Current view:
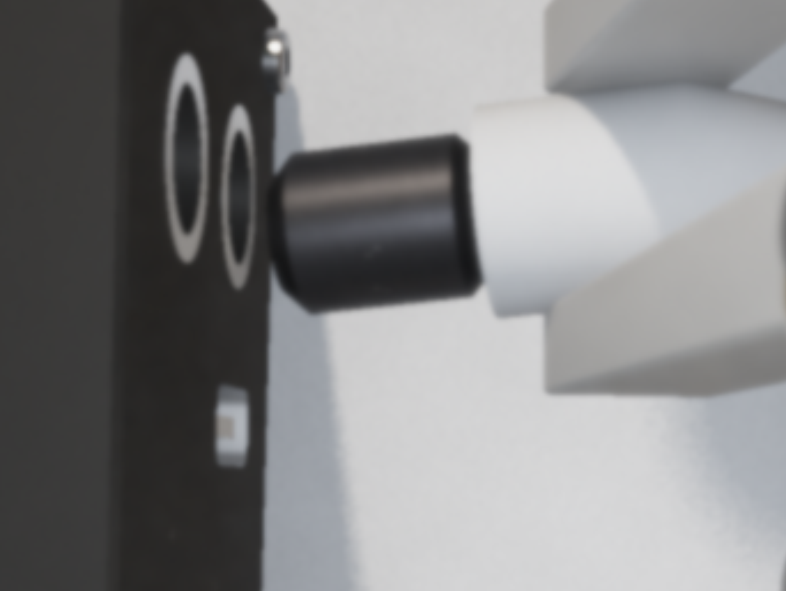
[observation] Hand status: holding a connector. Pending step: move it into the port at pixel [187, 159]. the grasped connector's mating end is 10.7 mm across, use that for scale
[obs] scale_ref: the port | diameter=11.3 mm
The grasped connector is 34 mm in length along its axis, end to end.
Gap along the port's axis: 10 mm
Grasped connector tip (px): (279, 236)
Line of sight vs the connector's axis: 77.7 deg
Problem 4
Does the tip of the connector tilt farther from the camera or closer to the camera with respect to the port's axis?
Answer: Farther
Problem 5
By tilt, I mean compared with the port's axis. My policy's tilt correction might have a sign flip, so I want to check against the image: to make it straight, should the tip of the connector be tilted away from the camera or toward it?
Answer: The tip should be tilted toward the camera.
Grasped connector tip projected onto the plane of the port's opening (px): (130, 234)
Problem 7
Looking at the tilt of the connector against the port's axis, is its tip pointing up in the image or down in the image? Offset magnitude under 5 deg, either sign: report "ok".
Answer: Down
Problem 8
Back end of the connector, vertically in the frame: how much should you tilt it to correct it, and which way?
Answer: 7.3°, down
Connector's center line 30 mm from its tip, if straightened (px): (737, 244)
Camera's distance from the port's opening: 17.3 cm
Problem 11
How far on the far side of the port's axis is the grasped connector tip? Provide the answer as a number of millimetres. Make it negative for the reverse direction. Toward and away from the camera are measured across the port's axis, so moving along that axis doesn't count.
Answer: -19
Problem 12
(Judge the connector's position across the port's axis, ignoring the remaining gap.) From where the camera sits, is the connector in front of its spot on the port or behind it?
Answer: in front
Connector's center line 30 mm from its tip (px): (736, 184)
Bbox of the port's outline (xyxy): [171, 81, 201, 235]
